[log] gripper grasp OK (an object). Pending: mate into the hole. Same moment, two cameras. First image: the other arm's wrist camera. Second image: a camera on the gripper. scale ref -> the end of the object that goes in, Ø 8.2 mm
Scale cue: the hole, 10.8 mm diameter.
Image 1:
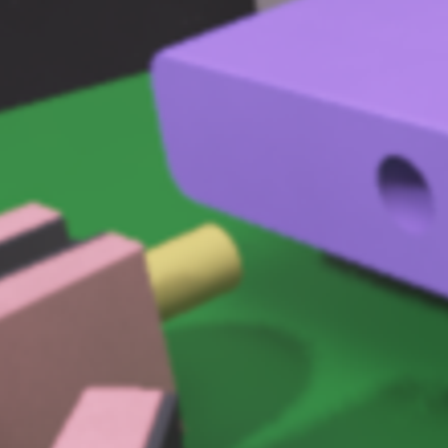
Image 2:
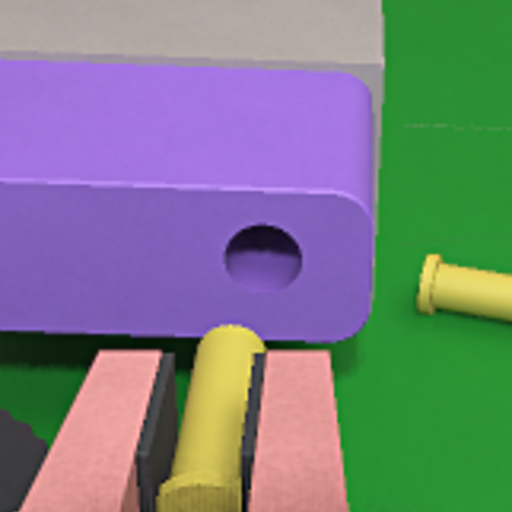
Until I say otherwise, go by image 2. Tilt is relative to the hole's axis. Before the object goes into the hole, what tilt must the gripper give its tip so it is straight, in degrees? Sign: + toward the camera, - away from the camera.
+2°
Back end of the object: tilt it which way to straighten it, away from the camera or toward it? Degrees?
Away from the camera, 2°
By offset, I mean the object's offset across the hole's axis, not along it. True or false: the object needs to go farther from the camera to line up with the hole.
True
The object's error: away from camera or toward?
Toward the camera.
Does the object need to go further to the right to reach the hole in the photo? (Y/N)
Y
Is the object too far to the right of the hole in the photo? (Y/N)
N
